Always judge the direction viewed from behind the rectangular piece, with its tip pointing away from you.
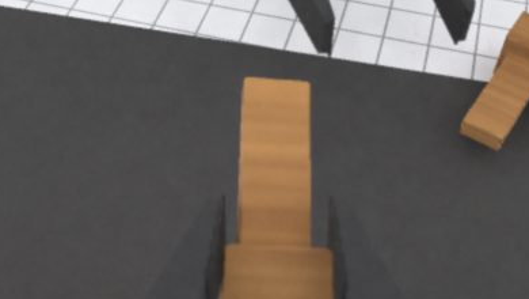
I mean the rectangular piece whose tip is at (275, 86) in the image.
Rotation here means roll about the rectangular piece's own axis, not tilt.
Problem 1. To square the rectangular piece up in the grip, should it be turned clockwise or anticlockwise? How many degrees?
7.3° anticlockwise
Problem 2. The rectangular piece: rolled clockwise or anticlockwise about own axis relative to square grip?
clockwise
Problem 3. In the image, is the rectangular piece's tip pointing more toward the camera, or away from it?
away
